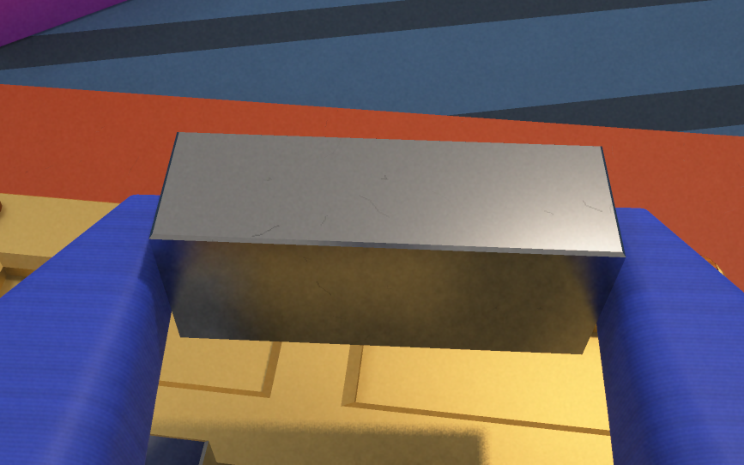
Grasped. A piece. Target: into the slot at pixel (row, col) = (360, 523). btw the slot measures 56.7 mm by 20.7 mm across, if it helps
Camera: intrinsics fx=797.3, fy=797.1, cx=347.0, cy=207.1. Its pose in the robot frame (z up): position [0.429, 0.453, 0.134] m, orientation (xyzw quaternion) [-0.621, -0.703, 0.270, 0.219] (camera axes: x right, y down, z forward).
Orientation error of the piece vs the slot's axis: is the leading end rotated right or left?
Left
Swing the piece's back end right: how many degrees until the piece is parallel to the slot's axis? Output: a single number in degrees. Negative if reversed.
-2
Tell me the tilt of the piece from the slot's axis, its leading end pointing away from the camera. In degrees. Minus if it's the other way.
1
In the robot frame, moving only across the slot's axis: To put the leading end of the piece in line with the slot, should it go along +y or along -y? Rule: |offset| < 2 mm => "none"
+y
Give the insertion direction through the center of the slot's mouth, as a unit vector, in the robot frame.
[0.00, 0.00, -1.00]
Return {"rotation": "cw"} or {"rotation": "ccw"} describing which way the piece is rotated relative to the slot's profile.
{"rotation": "ccw"}
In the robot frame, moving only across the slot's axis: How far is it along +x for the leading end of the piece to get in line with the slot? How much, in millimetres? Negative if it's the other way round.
-10
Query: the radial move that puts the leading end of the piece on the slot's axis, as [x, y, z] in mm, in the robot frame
[-10.4, 23.9, 0.0]
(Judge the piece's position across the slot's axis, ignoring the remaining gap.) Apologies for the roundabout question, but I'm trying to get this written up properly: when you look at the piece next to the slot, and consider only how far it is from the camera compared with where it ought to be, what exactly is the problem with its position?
It's too close to the camera
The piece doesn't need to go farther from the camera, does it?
Yes, it does.
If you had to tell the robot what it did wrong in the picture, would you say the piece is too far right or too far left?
I'd say it's too far left.
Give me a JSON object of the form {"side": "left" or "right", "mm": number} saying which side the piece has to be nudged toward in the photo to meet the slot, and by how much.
{"side": "right", "mm": 23}
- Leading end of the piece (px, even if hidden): [380, 293]
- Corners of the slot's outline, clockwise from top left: [368, 296], [683, 326], [701, 434], [354, 396]
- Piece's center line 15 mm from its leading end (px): [384, 226]
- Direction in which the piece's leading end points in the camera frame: [0.00, 0.64, 0.77]
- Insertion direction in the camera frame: [0.03, 0.65, 0.76]
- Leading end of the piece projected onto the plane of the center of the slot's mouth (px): [380, 399]
